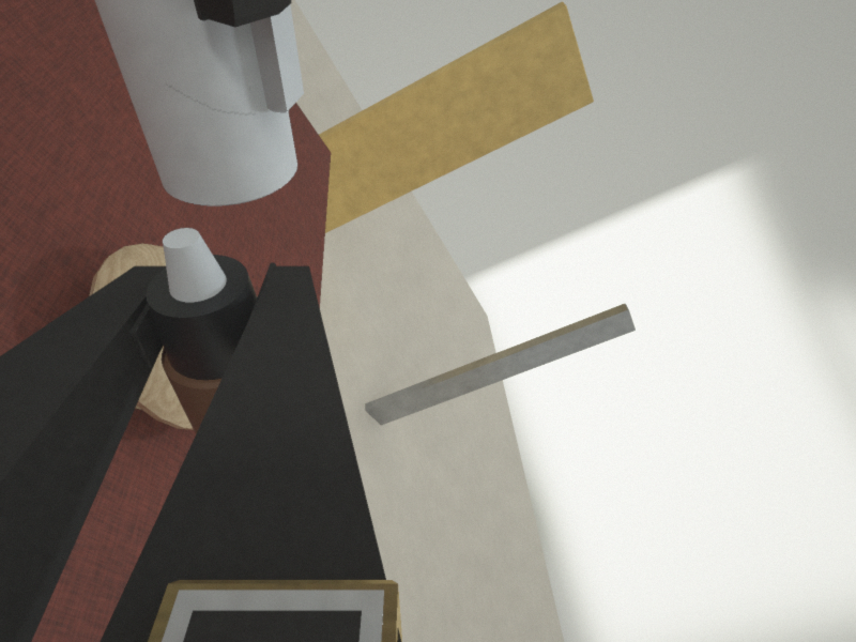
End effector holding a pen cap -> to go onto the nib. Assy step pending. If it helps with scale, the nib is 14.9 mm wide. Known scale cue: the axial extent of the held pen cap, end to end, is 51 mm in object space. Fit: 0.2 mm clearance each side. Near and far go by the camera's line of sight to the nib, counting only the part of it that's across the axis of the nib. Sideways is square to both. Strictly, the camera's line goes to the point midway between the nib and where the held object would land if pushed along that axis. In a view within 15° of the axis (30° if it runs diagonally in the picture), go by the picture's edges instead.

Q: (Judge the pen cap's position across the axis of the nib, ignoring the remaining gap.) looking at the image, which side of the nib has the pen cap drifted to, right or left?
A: right

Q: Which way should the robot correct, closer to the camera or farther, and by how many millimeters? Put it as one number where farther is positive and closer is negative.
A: -8 mm

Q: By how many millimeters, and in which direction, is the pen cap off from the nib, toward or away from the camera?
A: 8 mm away from the camera

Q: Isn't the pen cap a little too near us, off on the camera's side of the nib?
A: No
